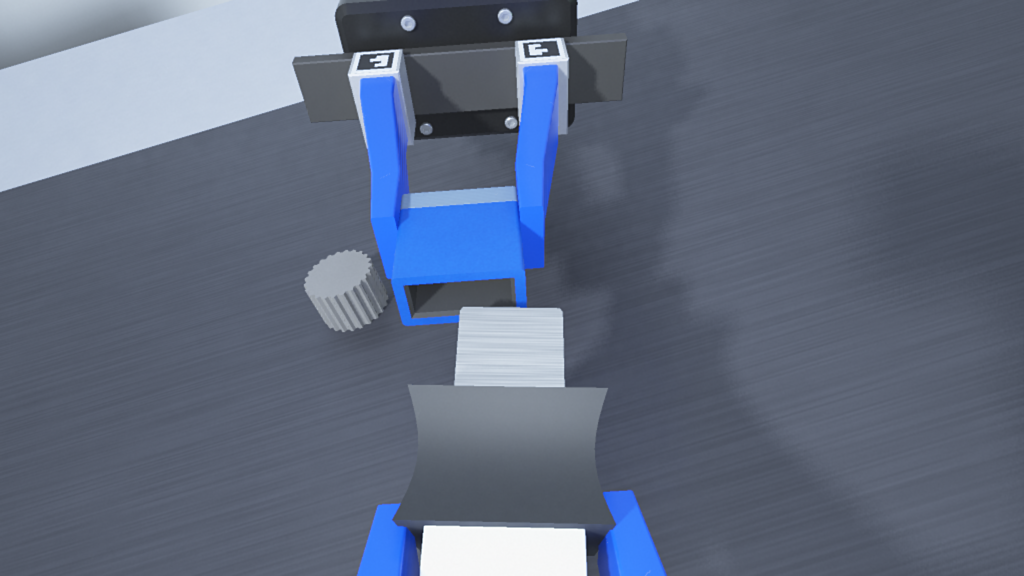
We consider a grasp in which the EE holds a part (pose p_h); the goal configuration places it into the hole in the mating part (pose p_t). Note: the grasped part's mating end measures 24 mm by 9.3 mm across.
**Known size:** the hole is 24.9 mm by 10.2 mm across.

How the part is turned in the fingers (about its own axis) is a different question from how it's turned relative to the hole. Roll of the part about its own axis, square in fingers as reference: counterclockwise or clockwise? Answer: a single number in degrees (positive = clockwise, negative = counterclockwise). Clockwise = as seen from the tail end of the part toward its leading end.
-1
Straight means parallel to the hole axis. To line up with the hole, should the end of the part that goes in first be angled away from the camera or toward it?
away
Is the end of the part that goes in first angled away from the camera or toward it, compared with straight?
toward
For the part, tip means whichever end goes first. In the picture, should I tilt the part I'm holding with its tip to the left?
Yes
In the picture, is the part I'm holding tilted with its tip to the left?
No
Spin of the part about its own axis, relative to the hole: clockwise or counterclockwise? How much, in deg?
clockwise, 2°
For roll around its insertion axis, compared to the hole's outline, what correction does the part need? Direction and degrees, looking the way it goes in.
Counterclockwise 2°
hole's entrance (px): [461, 298]
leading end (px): [511, 316]
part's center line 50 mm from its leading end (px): [505, 537]
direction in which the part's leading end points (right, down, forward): [0.02, -0.85, 0.52]
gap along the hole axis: 6.3 mm
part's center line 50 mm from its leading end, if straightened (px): [525, 519]
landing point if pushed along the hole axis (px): [510, 297]
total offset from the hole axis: 12.1 mm
